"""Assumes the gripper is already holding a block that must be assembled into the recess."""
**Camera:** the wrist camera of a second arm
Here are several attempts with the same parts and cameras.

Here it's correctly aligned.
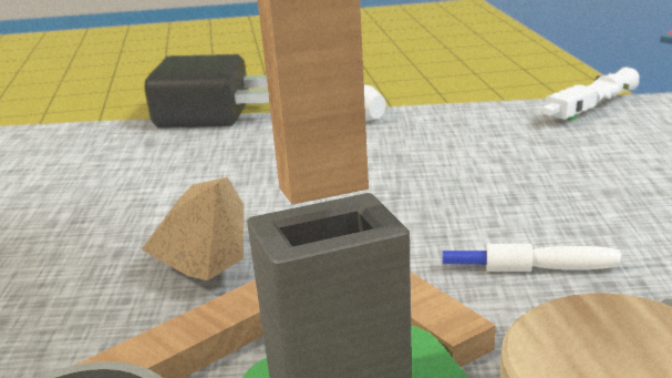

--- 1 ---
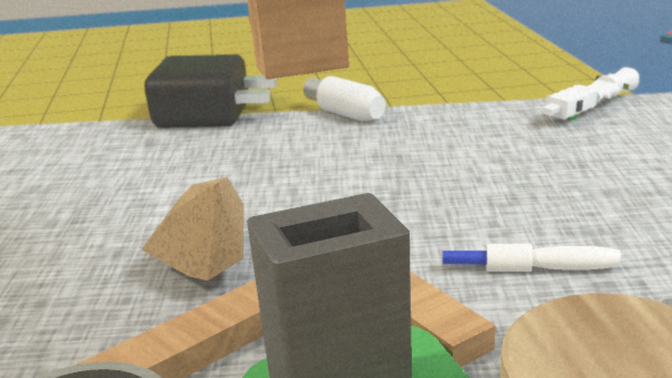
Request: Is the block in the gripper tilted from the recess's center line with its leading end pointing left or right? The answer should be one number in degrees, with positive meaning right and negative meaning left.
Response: 1

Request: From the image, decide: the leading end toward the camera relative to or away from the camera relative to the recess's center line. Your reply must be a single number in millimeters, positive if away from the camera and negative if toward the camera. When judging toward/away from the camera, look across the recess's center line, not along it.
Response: 5.2

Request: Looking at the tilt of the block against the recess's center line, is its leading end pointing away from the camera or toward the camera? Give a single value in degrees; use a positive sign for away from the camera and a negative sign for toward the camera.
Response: 0

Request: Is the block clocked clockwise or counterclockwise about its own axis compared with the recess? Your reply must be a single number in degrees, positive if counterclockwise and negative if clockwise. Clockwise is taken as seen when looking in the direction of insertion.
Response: -3
